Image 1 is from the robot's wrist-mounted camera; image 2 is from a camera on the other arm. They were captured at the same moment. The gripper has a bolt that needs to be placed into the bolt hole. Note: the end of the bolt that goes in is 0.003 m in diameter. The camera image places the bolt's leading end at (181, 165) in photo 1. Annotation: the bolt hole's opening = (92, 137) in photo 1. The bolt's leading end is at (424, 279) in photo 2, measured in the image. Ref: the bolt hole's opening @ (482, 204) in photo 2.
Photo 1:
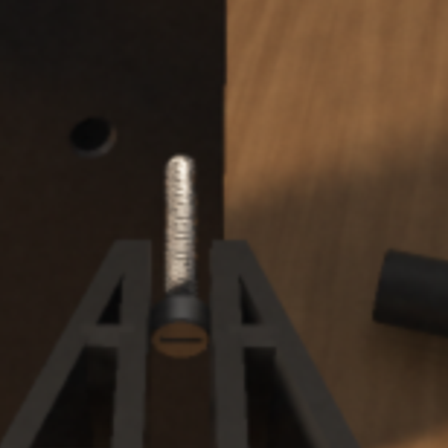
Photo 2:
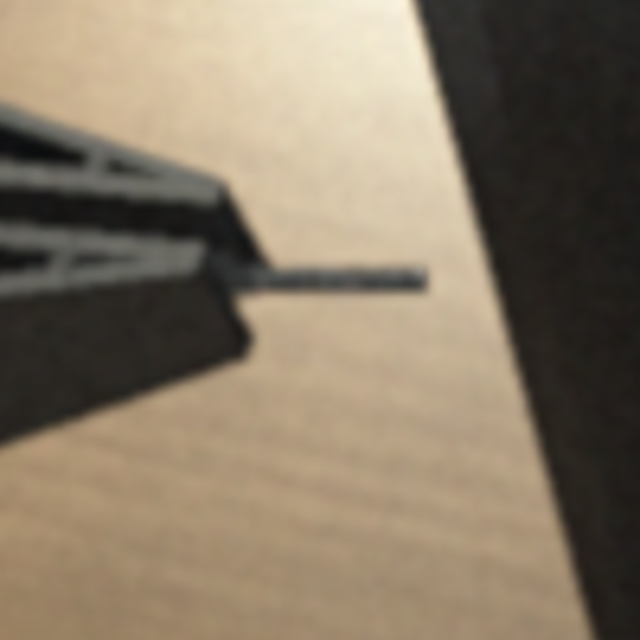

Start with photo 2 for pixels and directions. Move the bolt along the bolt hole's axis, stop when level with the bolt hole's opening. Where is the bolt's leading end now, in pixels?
(492, 267)
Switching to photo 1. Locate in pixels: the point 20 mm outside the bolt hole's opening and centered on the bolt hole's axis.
(142, 253)
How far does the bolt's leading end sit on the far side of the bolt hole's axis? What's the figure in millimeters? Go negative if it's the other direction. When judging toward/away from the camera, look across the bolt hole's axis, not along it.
3.2
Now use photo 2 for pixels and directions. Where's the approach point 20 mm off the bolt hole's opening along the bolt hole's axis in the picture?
(284, 238)
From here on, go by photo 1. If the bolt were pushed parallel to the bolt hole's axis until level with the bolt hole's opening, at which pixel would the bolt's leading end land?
(163, 129)
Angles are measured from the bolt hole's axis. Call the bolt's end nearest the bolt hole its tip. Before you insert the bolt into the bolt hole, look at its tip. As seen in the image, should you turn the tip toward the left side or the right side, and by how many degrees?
The left side, 18 degrees
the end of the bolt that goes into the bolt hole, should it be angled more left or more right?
left
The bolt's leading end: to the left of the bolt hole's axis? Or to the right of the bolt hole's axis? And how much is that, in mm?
Right, 7.3 mm
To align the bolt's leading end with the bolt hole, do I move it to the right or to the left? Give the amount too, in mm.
Left, 7.3 mm
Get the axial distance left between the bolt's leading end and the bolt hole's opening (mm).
6.9 mm
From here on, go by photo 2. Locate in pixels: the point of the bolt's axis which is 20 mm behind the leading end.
(235, 281)
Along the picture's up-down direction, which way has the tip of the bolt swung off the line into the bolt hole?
Downward
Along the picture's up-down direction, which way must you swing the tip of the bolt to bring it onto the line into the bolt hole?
Upward
